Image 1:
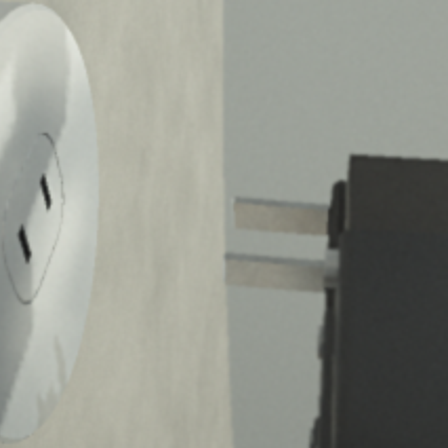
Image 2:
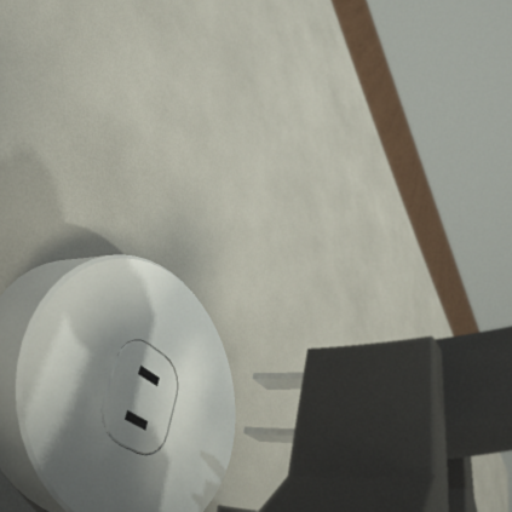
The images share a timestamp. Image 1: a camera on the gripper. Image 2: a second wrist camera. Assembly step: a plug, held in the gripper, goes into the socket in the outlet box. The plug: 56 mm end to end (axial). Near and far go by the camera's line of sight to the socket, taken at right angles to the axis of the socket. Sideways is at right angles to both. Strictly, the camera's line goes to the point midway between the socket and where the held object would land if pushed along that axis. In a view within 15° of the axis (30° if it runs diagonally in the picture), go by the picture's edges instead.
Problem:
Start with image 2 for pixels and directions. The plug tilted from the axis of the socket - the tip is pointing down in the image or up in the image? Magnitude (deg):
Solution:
Up, 1°

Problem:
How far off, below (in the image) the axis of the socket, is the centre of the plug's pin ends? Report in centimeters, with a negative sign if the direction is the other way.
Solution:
+0.04

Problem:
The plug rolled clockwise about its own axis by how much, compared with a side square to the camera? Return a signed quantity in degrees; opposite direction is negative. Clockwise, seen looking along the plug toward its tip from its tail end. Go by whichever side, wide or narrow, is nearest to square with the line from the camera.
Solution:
+19

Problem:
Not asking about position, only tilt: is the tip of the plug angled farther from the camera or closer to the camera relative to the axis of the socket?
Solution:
Closer

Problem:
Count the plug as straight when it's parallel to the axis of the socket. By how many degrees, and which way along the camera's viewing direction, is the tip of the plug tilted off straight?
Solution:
3° toward the camera
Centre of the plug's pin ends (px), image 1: (227, 239)
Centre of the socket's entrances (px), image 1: (35, 217)
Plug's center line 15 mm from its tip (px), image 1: (319, 247)
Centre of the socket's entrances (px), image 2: (142, 397)
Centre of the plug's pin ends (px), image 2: (254, 407)
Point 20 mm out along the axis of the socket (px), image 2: (204, 403)
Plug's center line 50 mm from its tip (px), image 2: (497, 390)
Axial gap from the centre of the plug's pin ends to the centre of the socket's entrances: 3.33 cm
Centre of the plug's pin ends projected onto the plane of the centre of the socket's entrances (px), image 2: (144, 399)
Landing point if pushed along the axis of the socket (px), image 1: (36, 222)

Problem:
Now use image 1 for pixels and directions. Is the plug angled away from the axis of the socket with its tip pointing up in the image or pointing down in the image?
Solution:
Up
